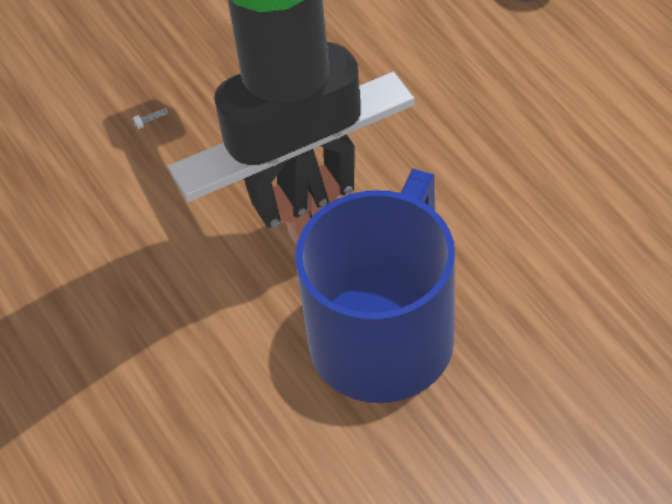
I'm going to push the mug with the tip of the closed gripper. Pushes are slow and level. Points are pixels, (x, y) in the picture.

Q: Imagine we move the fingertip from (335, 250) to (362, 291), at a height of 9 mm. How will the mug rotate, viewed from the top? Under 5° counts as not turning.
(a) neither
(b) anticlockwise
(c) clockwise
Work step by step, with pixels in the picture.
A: In the picture, it goes mostly down.
The center of mass is at (383, 295). Projected to the push's height, it's at (385, 321).
The push's line passes through the center of mass.
Pushing down, through the center of mass, slides it with almost no turn.
Answer: a
